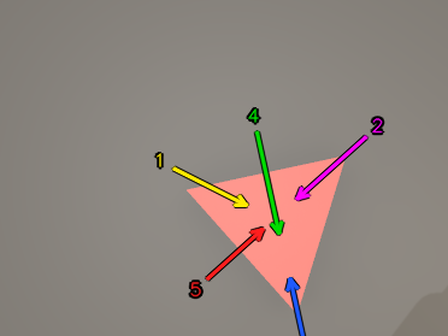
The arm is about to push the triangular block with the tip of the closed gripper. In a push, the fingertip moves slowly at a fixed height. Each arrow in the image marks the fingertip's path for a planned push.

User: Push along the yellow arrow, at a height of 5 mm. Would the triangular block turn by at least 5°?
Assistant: Yes
